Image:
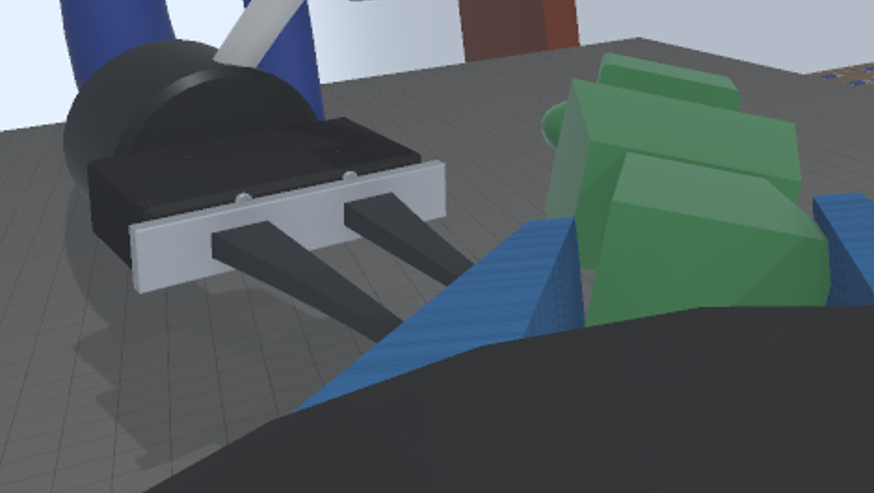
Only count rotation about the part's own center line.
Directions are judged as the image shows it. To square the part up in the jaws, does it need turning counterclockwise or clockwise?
counterclockwise
